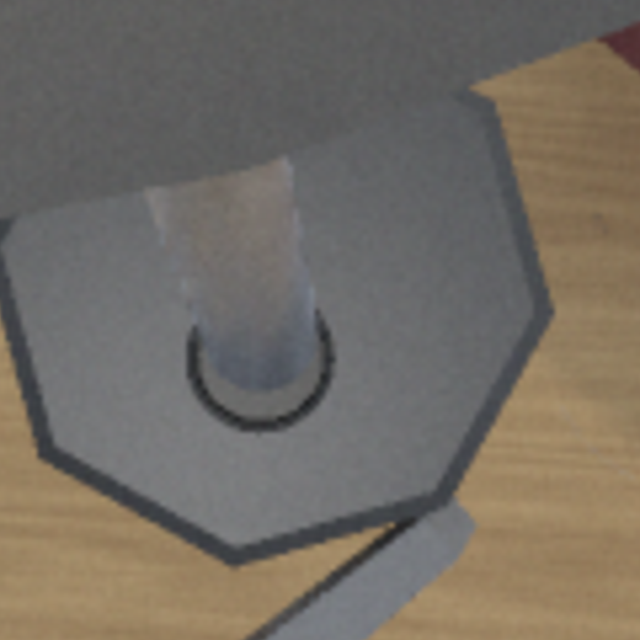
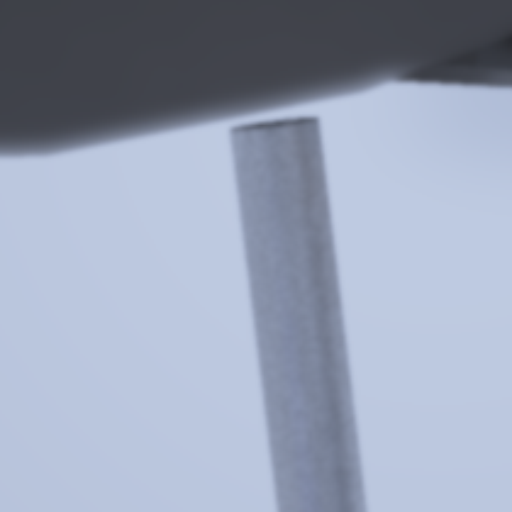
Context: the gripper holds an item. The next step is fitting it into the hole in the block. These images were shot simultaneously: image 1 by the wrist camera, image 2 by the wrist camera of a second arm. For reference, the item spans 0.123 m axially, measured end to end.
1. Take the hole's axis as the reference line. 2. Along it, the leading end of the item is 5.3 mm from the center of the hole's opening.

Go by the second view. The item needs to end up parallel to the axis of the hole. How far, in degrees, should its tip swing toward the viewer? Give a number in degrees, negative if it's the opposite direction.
-3
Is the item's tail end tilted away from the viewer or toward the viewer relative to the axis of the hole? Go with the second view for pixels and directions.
away
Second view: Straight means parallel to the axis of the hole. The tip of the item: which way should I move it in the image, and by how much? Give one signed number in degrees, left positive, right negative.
-10°
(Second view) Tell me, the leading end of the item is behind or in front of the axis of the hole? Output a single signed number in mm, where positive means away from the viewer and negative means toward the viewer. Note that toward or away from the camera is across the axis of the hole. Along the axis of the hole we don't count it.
1.1
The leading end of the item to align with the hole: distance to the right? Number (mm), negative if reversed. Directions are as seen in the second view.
-1.7
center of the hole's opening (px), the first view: [260, 358]
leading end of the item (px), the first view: [261, 335]
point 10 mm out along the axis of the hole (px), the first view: [259, 359]
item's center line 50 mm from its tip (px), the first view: [225, 207]
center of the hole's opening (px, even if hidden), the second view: [261, 74]
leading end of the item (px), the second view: [274, 123]
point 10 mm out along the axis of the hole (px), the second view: [256, 165]
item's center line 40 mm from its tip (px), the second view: [318, 478]
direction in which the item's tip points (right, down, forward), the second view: [-0.12, -0.99, -0.06]
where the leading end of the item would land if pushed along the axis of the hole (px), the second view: [277, 74]
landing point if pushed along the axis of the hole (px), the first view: [261, 335]
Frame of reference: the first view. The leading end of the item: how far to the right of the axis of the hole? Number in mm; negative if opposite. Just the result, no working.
0.1
